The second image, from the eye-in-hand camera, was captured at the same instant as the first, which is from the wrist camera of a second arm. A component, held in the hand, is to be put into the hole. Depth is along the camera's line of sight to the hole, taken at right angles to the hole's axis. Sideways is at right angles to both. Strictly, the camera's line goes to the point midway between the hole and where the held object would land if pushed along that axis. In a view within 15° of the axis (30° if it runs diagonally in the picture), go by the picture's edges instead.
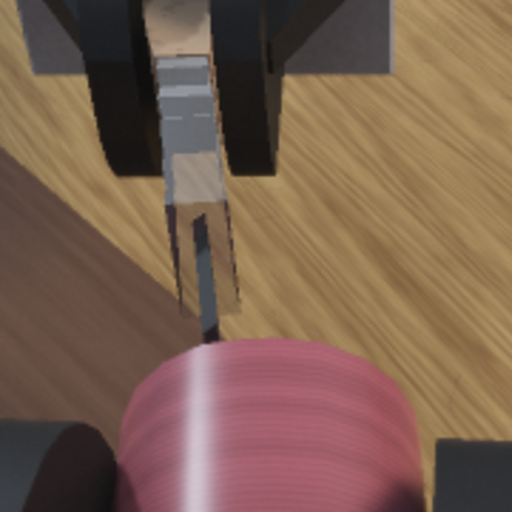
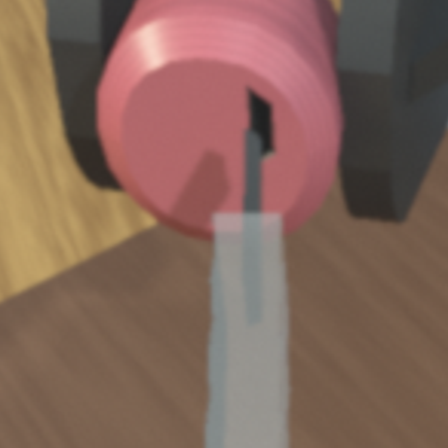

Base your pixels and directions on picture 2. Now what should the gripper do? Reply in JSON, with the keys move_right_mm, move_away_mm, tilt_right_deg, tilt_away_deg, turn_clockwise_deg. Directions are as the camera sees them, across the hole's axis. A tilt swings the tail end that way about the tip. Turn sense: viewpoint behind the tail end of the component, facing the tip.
{"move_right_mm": 0.0, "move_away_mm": 0.1, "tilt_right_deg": -9, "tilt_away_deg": -7, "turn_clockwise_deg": 0}

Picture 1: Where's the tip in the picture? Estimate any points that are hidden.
(213, 353)

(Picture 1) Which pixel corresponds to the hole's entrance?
(211, 404)

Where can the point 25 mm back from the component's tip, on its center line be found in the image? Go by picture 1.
(196, 185)

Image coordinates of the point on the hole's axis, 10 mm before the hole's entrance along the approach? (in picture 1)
(217, 299)

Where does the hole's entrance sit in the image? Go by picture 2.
(261, 128)

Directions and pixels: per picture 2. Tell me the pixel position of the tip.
(254, 155)

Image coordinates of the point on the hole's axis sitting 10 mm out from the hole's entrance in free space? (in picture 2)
(243, 192)

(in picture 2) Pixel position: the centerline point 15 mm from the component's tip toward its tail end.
(252, 296)

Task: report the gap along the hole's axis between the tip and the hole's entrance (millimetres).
4.5

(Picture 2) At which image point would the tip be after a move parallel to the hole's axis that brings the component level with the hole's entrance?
(262, 127)

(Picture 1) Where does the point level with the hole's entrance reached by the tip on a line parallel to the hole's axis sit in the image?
(210, 403)
